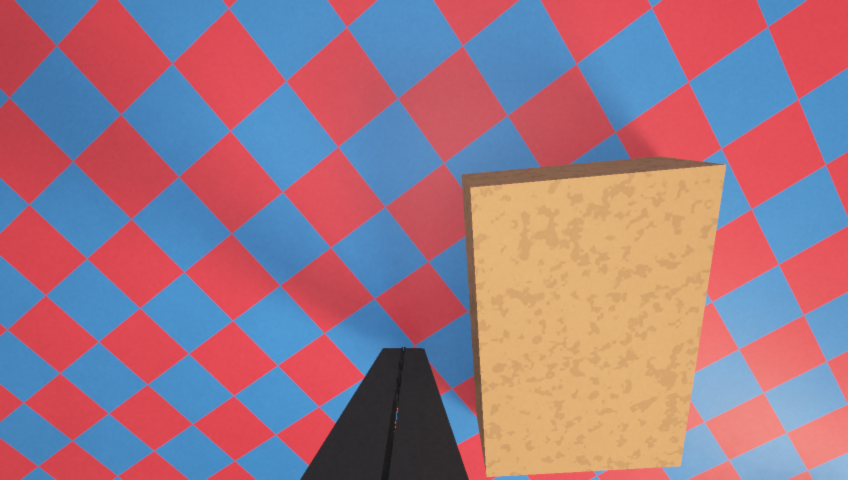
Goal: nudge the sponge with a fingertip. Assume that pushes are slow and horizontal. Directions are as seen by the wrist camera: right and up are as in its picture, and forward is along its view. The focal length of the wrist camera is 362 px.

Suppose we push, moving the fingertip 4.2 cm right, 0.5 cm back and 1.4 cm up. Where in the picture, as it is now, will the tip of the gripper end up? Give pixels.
[516, 319]

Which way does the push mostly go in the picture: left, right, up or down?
right

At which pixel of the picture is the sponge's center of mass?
[571, 320]

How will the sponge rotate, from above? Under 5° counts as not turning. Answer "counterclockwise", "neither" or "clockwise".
neither

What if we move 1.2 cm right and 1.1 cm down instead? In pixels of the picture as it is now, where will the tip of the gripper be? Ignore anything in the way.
[434, 381]

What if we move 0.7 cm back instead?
[403, 358]

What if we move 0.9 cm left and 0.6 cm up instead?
[380, 336]
